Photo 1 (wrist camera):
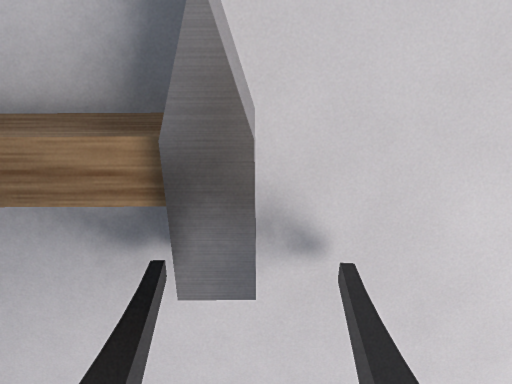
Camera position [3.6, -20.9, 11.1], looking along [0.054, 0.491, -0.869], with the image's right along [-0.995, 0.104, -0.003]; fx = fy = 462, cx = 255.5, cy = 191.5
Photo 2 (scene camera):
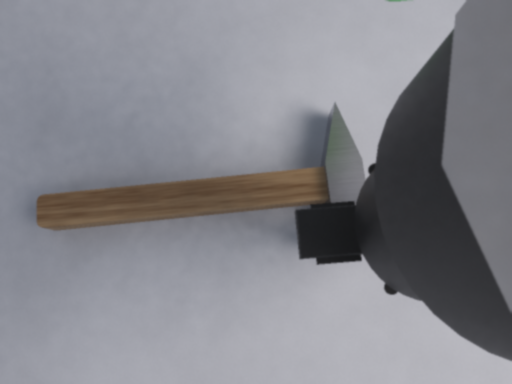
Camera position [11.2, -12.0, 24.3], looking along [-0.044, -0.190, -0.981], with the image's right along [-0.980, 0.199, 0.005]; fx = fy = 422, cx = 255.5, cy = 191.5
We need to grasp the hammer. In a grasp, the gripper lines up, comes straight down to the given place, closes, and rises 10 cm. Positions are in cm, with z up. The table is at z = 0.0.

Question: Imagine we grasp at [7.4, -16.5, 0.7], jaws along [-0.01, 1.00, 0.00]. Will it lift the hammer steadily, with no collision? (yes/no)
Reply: yes
